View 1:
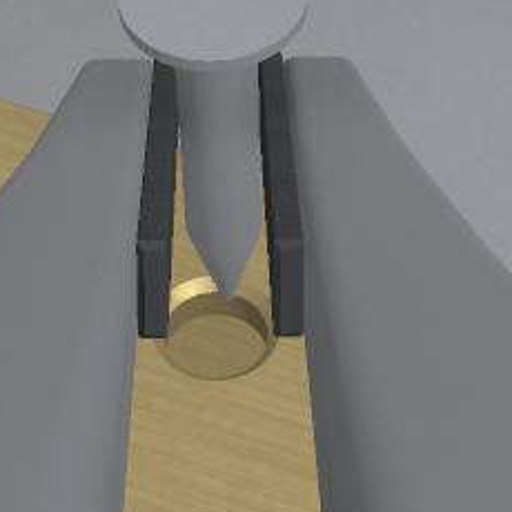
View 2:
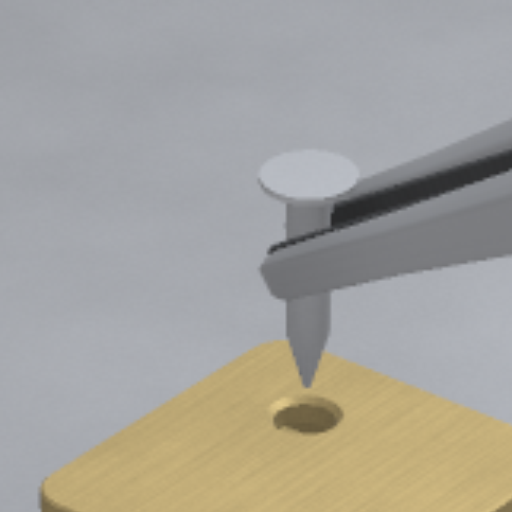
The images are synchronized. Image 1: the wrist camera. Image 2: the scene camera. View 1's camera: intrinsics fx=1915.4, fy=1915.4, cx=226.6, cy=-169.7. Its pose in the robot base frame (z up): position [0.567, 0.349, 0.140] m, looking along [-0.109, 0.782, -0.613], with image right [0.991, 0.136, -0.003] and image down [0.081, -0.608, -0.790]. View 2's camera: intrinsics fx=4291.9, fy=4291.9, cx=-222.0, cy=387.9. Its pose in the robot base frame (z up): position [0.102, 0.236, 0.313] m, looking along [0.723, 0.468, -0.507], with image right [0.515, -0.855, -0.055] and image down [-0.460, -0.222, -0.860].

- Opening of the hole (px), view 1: (215, 326)
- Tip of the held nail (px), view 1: (227, 296)
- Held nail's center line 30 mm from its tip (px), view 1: (214, 20)
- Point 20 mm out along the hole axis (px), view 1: (213, 154)
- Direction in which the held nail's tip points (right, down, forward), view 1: [0.03, 0.78, 0.62]
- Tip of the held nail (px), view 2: (307, 386)
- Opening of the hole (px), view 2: (304, 414)
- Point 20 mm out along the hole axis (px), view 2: (305, 284)
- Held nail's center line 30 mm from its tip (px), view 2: (309, 191)
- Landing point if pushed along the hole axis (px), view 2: (307, 411)
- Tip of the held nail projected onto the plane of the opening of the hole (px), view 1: (227, 327)

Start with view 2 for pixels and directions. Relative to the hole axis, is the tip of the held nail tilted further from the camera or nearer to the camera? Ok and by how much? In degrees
Further, 2 degrees

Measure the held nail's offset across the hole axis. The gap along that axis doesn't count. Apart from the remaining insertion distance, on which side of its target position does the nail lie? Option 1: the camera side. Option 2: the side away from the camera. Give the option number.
2

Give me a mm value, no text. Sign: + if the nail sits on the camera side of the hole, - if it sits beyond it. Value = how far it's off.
-0.9

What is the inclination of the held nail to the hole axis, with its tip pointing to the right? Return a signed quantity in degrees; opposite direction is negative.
0
